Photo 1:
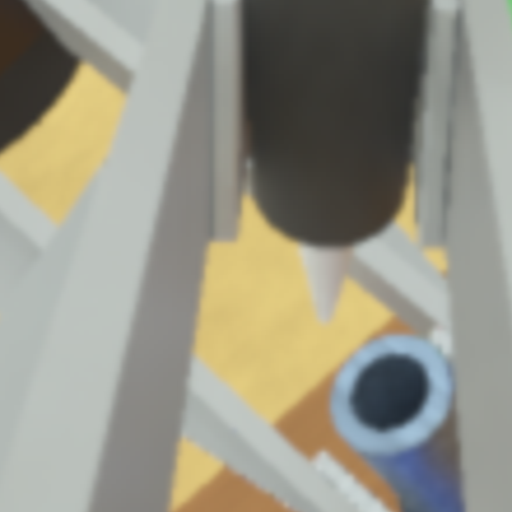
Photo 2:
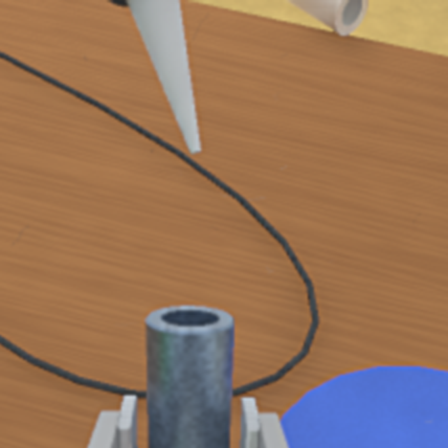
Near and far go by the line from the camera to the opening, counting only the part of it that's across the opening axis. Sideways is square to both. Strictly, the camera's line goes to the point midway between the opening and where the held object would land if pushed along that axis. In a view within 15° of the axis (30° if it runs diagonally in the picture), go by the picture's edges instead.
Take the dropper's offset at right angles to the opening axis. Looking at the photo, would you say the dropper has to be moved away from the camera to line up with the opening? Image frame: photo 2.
No

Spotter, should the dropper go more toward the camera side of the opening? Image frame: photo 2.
Yes

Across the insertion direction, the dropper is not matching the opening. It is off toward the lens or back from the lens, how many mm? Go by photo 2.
Back from the lens, 4 mm.

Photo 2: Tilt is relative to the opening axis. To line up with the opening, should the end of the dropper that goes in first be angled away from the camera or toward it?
away

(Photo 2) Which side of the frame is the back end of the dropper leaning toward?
Left

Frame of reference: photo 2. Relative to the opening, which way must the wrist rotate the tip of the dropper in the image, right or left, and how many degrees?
Left, 17 degrees

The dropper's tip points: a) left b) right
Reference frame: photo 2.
b
